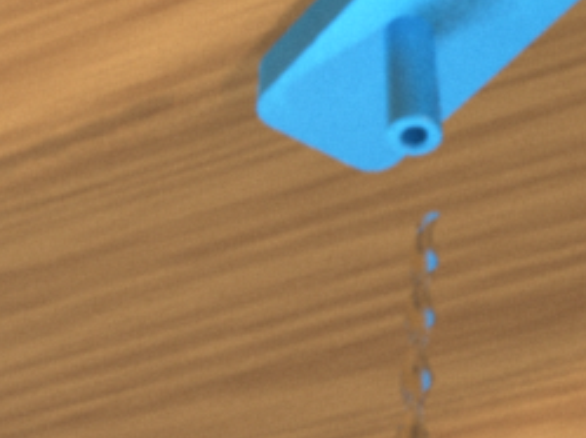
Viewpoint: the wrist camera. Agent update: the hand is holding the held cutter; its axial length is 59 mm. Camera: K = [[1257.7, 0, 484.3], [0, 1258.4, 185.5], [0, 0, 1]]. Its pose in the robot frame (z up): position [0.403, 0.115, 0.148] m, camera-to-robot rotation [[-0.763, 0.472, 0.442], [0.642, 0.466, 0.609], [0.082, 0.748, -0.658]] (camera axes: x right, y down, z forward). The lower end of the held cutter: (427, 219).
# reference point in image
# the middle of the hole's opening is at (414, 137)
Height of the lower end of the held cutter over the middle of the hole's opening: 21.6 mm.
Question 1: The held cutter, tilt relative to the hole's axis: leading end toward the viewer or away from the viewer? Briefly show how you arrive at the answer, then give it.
If it were straight, the held cutter would be seen about 50° from end-on
It's seen about 41° from end-on
Its back end leans 50 - 41 = 9° toward the viewer, so its leading end points away from the viewer
=> away
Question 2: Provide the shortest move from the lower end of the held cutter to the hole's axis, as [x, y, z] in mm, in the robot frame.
[6.0, 5.9, 0.0]
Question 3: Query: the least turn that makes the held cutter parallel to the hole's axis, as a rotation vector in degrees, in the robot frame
[-10, 2, 0]
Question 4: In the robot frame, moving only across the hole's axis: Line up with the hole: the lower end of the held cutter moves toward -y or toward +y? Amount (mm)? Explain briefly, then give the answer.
Move to the right ≈ -0.9 mm, along [-0.77, 0.64, 0.00]
Move away from the viewer ≈ 8.4 mm, along [0.64, 0.77, 0.00]
y: -0.9 × 0.64 + 8.4 × 0.77 = 5.9 mm
=> +y, 5.9 mm
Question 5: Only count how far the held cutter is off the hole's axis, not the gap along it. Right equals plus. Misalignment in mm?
0.9 mm
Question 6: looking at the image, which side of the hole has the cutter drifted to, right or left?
right
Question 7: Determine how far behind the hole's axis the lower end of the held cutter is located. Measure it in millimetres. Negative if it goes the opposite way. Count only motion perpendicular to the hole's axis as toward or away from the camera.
-8.4
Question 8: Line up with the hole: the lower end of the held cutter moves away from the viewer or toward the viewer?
away
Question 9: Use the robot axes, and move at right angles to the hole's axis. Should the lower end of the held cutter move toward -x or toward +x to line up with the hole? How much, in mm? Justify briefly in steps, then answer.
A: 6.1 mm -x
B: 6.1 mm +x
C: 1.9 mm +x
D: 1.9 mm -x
Move to the right ≈ -0.9 mm, along [-0.77, 0.64, 0.00]
Move away from the viewer ≈ 8.4 mm, along [0.64, 0.77, 0.00]
x: -0.9 × -0.77 + 8.4 × 0.64 = 6.1 mm
=> B
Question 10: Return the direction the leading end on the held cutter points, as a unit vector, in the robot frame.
[0.03, 0.18, -0.98]
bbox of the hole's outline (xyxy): [401, 128, 428, 147]
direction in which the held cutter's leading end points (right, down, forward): [0.01, -0.64, 0.77]
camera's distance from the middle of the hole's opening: 17.1 cm
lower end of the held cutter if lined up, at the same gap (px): (422, 263)
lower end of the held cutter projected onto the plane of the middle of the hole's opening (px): (418, 92)
